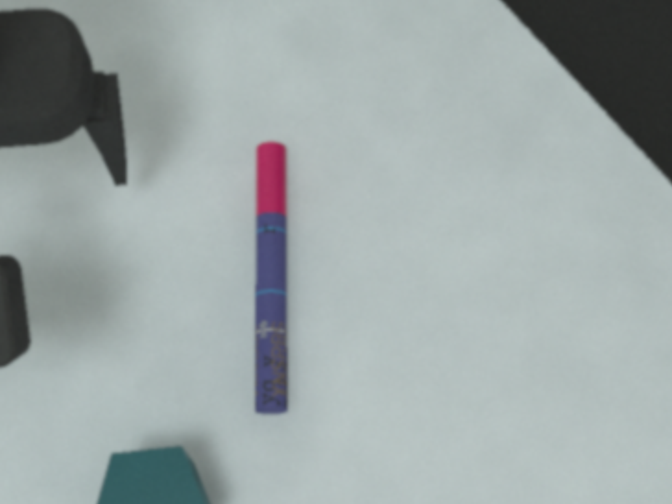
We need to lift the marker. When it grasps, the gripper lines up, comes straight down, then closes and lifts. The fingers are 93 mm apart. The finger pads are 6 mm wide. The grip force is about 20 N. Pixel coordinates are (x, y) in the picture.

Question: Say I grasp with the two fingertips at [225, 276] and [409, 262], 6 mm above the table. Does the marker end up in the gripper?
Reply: Yes
